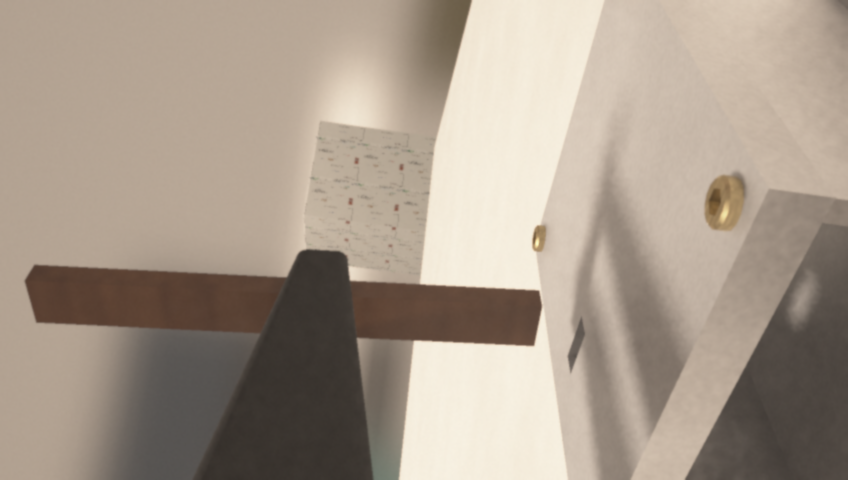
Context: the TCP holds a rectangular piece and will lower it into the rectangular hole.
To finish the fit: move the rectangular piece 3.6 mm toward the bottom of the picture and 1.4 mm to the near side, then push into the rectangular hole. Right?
Not yet. Swing the rectangular piece's rear end 5° toward the top of the picture, pivoting on its tip. Then make that move, and guide it straight in.
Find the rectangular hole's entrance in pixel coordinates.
(576, 345)
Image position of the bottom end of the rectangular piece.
(537, 318)
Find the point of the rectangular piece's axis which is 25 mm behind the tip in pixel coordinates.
(388, 311)
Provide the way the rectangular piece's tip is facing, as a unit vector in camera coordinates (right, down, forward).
[1.00, 0.05, 0.04]
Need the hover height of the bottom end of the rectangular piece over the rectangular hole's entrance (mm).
6.7
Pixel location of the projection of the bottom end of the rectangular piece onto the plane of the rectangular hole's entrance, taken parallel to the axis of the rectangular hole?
(576, 323)
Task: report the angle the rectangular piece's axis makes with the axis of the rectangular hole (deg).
5
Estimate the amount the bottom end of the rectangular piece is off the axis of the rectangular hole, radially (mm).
3.9
